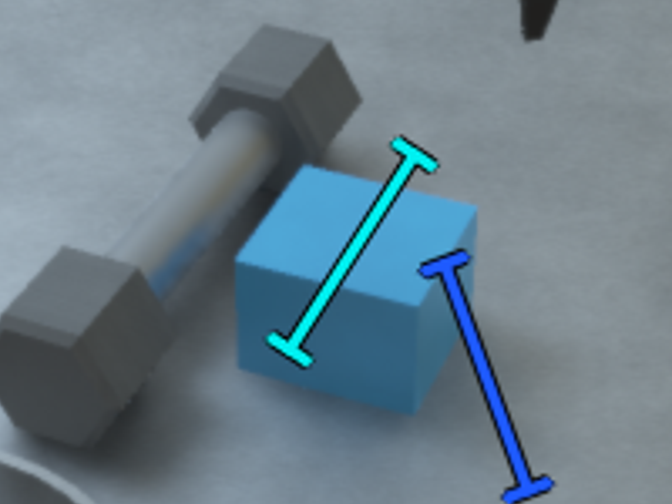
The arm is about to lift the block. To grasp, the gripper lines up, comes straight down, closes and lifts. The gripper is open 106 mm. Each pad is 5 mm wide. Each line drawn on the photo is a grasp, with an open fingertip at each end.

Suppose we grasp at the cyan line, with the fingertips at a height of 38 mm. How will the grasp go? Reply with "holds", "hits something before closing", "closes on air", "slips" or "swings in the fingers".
holds
